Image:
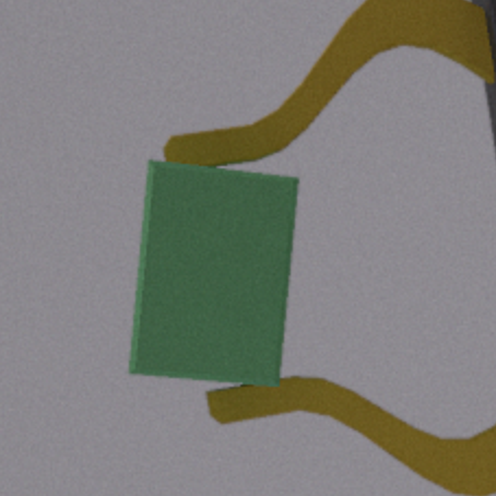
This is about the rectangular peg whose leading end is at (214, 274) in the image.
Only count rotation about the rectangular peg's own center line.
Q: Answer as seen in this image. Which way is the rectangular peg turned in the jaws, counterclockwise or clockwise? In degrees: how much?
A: Clockwise, 15°
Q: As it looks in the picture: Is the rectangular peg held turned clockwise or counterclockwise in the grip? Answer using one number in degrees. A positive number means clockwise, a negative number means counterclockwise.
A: 15
